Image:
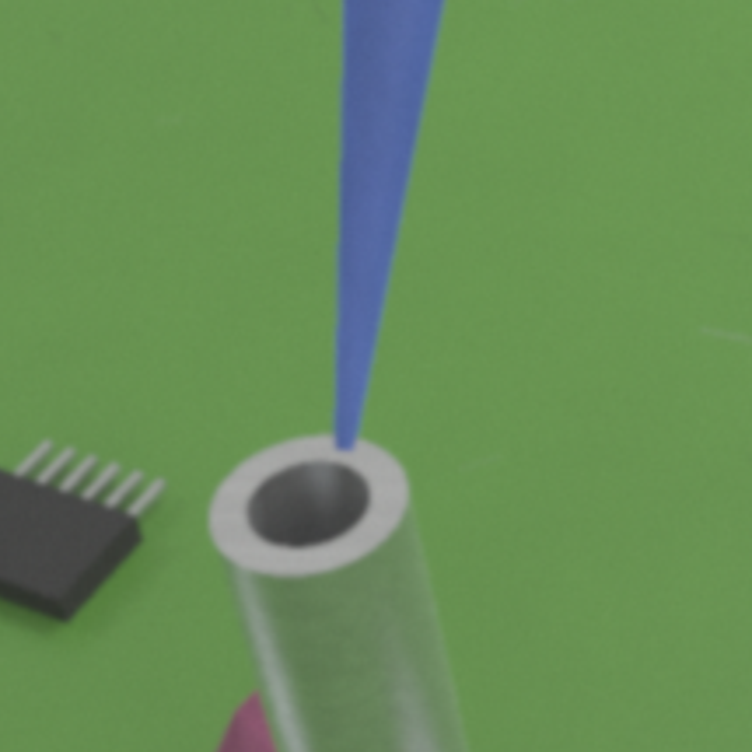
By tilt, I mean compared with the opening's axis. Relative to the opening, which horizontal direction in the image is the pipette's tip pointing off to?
Left

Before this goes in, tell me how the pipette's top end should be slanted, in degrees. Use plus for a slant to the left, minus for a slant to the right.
+18°

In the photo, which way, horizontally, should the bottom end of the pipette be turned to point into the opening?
Right

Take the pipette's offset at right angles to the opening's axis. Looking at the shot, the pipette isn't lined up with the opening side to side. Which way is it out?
Right

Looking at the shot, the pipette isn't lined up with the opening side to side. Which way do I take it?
Left

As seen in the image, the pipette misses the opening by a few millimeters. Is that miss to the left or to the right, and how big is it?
To the right, 4 mm

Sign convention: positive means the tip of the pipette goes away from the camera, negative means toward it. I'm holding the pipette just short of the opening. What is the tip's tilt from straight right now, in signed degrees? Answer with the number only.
-10

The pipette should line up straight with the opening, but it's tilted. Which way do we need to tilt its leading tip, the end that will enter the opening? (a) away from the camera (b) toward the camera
a

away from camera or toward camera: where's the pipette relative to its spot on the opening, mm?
toward camera, 6 mm

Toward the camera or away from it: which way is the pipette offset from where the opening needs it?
Toward
